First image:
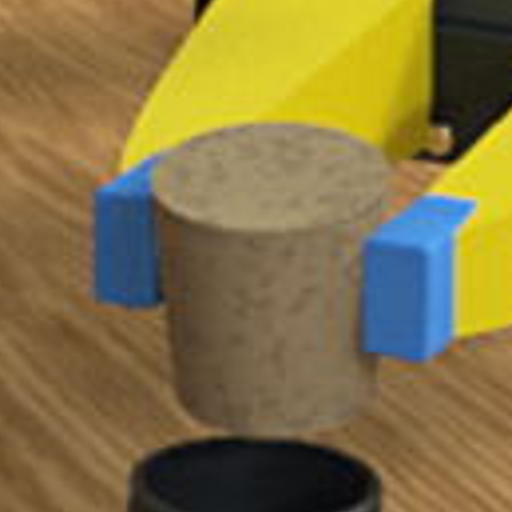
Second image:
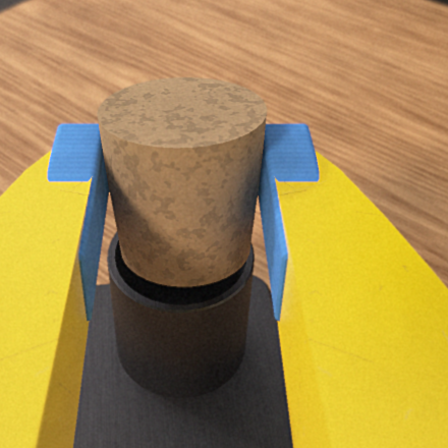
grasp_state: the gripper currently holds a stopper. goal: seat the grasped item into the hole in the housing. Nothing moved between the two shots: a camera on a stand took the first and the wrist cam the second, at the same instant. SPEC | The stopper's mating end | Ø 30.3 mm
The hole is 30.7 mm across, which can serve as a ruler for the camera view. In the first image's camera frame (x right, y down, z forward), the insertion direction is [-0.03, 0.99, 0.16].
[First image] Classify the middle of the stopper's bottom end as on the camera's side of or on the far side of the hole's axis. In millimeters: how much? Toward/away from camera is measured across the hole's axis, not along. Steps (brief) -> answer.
The first image: lower end at (275, 385), hole at (255, 479)
The second image: lower end at (185, 245), hole at (180, 252)
Let g be the gap along the axis, d the offset away from the first image's camera, and s the offset to the right in the first image
s ≈ 2.3 mm
In the first image it looks 12.5 mm out along the axis: 0.93 g + 0.36 d = 12.5
In the second image it looks 1.5 mm out along the axis: 0.68 g - 0.67 d - 0.31 s = 1.5
Solving: g = 10.6 mm, d = 7.4 mm
=> far side, 7.4 mm

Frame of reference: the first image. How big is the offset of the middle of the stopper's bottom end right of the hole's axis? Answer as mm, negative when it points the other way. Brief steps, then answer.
Lower end at (275, 385), hole at (255, 479)
Gap along the axis ≈ 10.5 mm
Pushed straight in, it lands at (273, 459)
Its miss has a component of 16.7 px right
Scale that way ≈ 7.36 px/mm
Offset = 16.7 / 7.36 = 2.3 mm
=> +2.3

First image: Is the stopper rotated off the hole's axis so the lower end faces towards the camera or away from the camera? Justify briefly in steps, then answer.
If it were straight, the stopper would be seen about 70° from end-on
It's seen about 60° from end-on
Its top leans 70 - 60 = 10° towards the camera, so its lower end points away from the camera
=> away

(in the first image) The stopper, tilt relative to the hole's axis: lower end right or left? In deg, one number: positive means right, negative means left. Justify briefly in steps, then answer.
Lower end at (275, 385)
30 mm back along its center line: (269, 186)
If it were straight, that would be at (283, 171)
The difference has a component of 12.9 px left
At about 7.44 px/mm, that's 12.9 / 7.44 = 1.7 mm
Its top leans asin(1.7 / 30) = 3° that way, so its lower end points right
=> +3
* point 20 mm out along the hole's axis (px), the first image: (260, 335)
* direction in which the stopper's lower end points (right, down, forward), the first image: [0.03, 0.94, 0.33]
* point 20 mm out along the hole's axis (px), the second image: (180, 188)
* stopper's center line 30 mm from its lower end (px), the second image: (182, 117)
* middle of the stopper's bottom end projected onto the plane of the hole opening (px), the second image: (185, 277)
